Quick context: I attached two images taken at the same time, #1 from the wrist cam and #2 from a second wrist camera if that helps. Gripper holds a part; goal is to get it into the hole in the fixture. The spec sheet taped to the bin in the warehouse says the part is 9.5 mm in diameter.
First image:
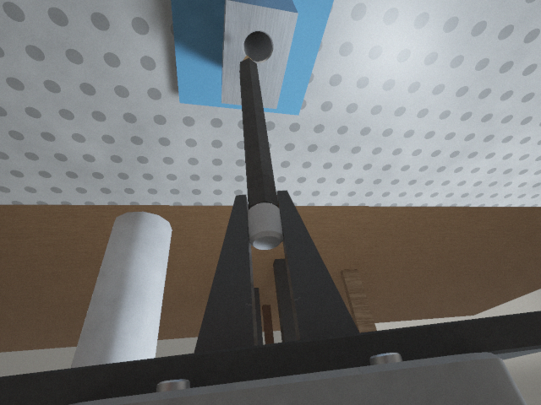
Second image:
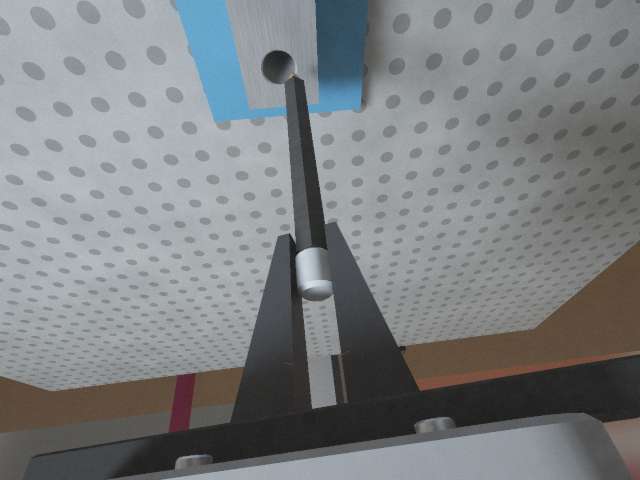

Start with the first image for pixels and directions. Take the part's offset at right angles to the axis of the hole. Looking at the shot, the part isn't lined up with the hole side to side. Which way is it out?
Left
